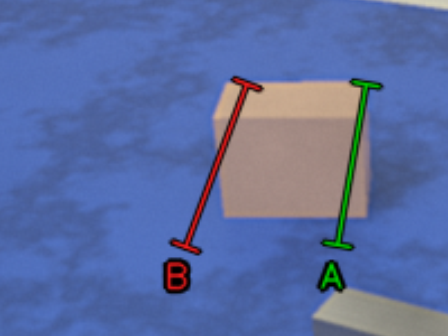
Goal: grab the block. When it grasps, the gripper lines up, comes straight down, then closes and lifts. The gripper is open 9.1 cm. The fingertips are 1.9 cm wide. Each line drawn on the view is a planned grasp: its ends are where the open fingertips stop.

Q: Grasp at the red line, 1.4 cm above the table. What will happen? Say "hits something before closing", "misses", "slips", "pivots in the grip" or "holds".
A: holds
